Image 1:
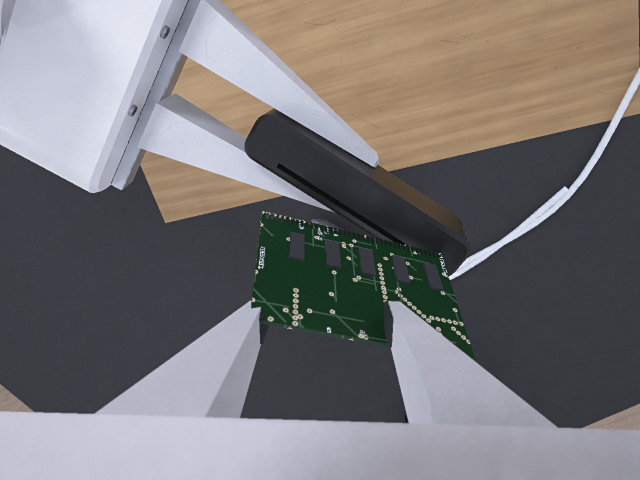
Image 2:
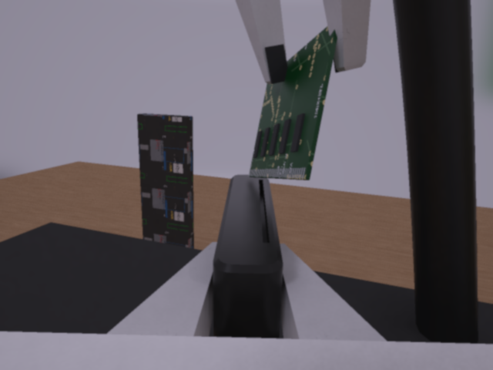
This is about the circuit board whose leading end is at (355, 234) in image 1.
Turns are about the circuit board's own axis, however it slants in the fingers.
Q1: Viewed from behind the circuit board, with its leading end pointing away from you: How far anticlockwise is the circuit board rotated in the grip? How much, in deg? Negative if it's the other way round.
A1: -17

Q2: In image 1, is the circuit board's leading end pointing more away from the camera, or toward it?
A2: away

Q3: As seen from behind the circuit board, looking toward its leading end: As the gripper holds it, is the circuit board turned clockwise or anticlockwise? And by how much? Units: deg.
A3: clockwise, 17°

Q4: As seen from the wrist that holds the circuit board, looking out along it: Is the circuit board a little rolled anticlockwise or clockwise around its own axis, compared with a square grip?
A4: clockwise

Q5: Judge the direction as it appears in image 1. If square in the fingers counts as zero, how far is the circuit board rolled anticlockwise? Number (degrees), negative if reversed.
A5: -17
